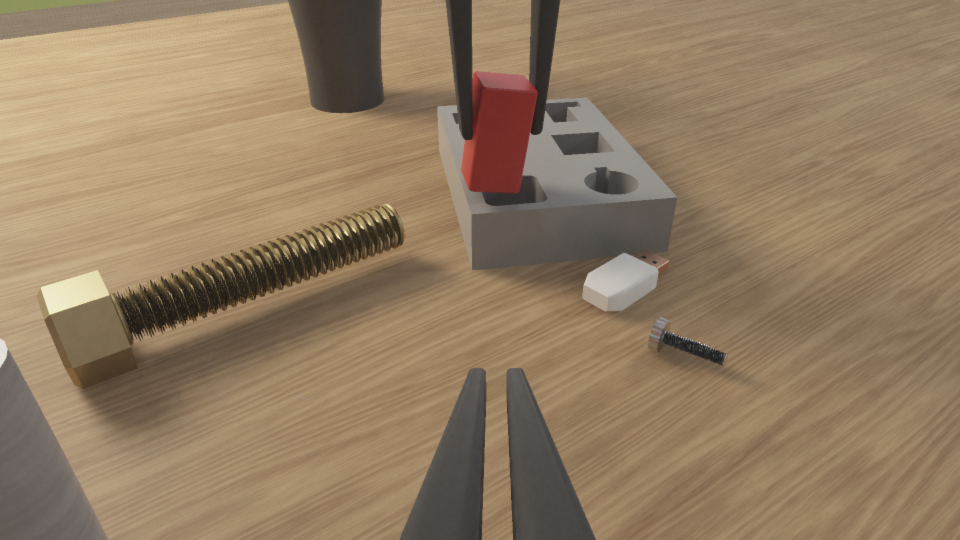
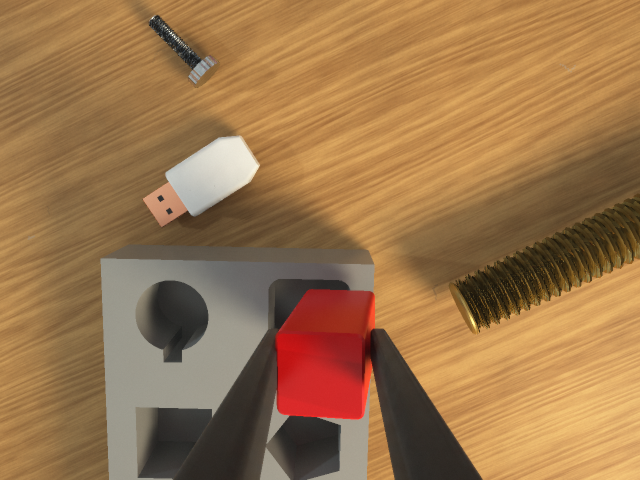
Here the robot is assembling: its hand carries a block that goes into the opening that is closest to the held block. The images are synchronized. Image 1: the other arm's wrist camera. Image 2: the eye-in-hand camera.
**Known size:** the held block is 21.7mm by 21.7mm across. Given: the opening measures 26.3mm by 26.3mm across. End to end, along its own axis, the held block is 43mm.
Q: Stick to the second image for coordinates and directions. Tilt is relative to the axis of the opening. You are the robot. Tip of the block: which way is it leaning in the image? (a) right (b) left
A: a
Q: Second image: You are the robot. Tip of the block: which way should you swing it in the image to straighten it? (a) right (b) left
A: b
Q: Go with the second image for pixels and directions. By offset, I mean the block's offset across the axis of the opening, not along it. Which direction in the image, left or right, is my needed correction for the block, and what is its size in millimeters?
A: Left, 9.9 mm
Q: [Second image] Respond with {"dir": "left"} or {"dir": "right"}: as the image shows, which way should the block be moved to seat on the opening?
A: {"dir": "left"}
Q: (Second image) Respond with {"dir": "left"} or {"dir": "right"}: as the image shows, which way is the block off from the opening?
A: {"dir": "right"}
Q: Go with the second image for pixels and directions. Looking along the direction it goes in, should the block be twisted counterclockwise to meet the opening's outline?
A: No.
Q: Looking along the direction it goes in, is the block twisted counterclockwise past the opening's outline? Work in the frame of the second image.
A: Yes.
